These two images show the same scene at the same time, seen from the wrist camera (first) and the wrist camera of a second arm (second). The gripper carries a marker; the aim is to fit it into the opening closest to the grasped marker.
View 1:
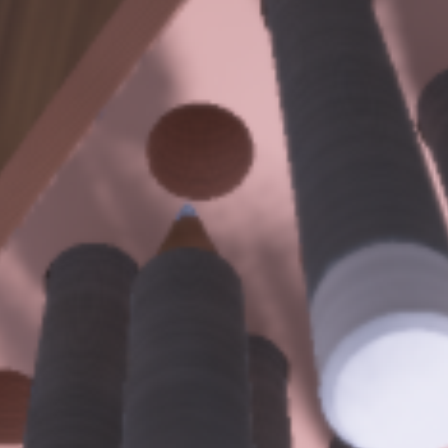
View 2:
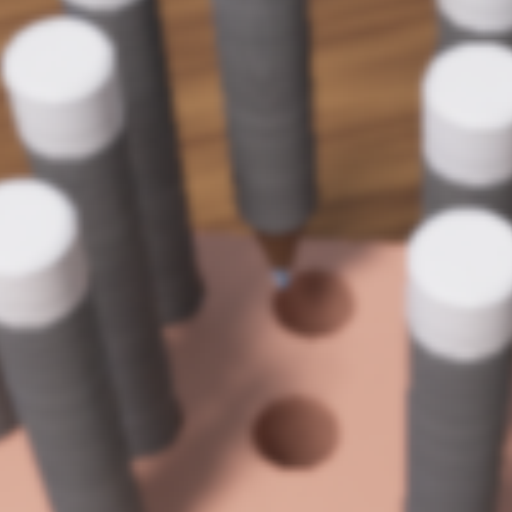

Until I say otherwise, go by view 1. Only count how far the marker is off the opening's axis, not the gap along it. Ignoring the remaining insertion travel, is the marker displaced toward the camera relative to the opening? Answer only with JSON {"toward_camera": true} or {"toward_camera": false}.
{"toward_camera": false}

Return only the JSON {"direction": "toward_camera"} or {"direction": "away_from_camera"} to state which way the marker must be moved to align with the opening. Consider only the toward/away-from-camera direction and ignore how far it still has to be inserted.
{"direction": "toward_camera"}

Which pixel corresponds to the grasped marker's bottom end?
(187, 207)

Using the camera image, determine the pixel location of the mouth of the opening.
(200, 152)

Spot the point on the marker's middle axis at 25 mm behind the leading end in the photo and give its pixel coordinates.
(187, 307)

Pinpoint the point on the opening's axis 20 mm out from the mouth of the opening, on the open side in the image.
(201, 222)

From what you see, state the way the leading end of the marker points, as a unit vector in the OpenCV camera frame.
[0.00, -0.56, 0.83]

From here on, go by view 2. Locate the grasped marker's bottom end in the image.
(283, 283)

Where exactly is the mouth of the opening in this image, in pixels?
(313, 303)

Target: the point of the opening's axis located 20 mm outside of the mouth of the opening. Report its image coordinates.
(309, 232)

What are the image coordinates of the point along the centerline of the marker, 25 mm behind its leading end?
(275, 189)

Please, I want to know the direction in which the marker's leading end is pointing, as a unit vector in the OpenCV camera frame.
[0.03, 0.53, 0.85]

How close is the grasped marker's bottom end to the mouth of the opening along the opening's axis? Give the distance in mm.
7 mm

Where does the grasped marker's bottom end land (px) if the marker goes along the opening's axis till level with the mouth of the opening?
(285, 308)

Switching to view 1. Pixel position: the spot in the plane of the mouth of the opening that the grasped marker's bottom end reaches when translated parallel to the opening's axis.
(187, 183)

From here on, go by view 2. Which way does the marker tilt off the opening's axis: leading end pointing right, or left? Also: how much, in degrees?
0.0°
